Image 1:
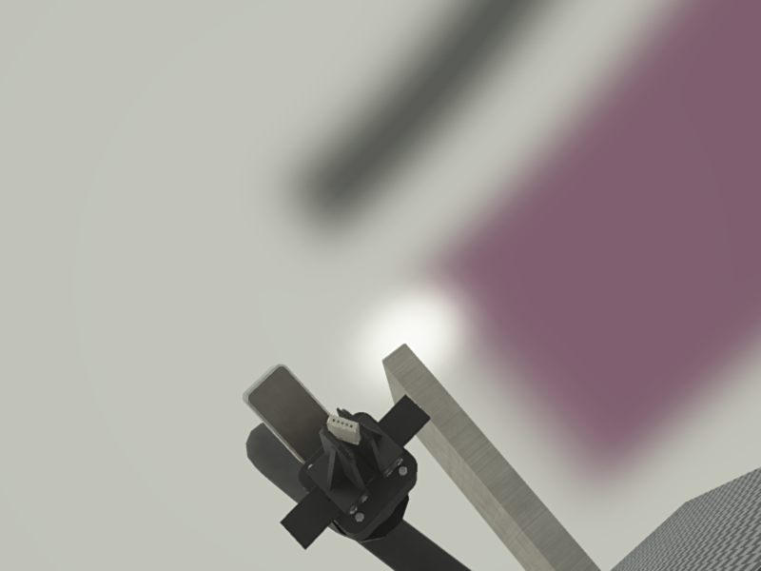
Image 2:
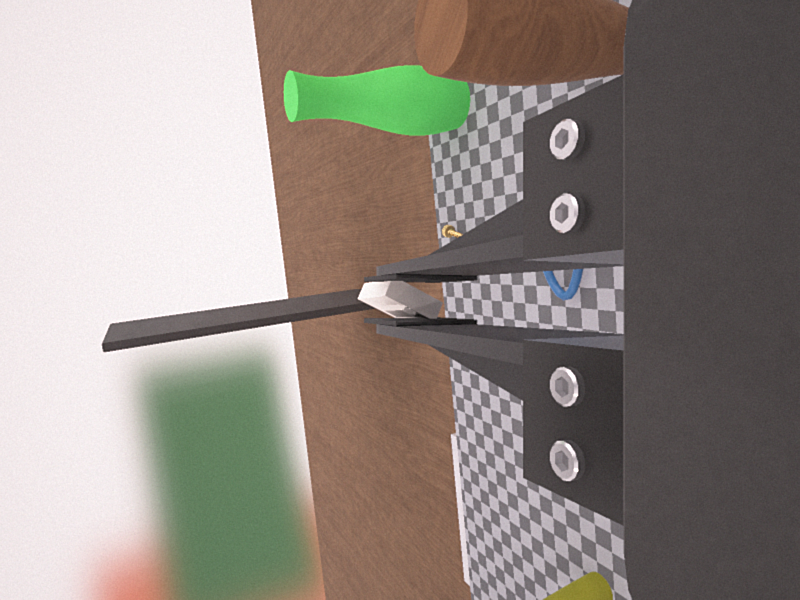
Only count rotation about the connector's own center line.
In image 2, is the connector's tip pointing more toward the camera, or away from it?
Away
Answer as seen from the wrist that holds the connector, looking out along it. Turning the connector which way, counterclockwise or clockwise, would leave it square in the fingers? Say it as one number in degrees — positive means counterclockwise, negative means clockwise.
25
